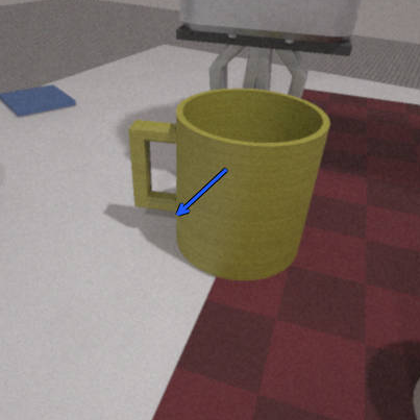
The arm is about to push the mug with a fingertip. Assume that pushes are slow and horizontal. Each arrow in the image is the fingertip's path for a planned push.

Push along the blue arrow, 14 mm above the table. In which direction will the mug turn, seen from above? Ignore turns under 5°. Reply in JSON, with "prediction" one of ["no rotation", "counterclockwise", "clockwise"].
{"prediction": "counterclockwise"}
